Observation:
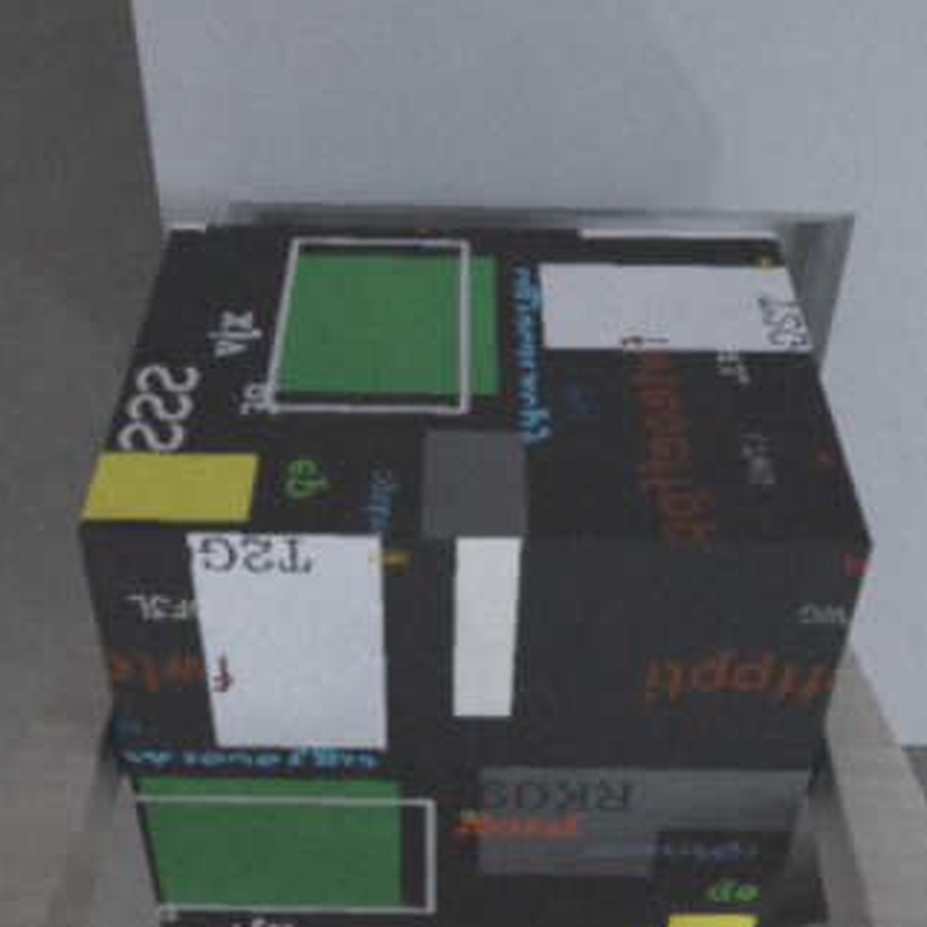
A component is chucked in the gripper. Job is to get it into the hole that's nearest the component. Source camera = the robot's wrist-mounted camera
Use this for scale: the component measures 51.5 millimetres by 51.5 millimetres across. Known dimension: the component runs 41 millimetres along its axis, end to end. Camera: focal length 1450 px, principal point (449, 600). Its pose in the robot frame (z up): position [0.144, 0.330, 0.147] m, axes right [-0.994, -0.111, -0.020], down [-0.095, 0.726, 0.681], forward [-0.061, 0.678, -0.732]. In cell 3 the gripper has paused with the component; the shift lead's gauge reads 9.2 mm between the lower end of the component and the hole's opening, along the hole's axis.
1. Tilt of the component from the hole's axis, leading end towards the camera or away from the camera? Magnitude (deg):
0°

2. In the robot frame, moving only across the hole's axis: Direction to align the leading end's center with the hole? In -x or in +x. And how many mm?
-x, 6.8 mm

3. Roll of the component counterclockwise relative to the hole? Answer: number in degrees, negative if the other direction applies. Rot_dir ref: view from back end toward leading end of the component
0

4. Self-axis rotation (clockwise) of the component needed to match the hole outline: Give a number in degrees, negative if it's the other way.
0

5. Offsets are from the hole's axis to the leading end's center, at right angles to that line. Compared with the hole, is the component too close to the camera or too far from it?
Too close

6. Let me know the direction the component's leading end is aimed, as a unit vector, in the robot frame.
[0.01, 0.01, -1.00]

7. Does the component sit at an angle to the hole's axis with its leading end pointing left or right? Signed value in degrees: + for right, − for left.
-1

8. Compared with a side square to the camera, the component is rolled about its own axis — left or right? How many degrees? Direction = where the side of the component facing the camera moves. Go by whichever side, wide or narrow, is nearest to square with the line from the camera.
right, 1°

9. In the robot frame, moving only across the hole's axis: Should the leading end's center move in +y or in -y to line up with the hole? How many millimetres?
+y, 5.1 mm

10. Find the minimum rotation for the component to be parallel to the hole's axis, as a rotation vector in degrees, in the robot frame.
[0, 1, 0]

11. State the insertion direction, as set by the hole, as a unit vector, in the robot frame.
[0.00, 0.00, -1.00]

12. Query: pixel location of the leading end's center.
(467, 467)

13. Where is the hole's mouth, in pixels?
(527, 458)

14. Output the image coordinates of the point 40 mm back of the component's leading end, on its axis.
(467, 782)

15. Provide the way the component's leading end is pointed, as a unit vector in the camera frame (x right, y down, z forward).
[0.01, -0.68, 0.74]

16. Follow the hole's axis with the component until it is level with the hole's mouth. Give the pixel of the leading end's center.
(468, 412)
